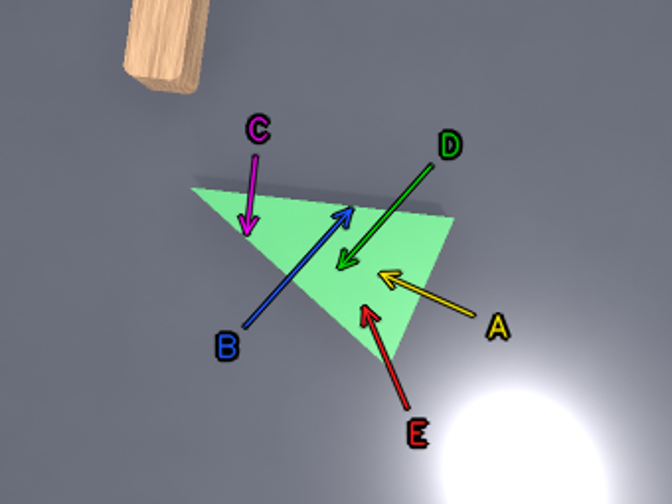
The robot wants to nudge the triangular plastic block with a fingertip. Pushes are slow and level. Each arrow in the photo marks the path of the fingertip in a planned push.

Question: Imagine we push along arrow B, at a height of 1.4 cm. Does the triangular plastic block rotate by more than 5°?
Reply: Yes.
